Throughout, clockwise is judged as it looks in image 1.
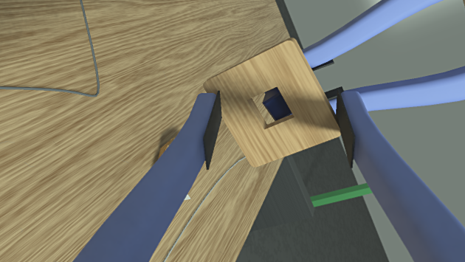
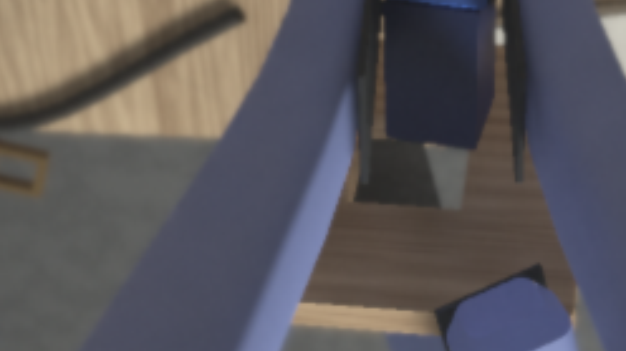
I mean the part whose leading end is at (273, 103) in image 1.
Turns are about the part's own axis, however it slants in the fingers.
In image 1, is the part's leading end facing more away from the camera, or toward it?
away
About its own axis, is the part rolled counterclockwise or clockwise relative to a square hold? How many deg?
counterclockwise, 29°
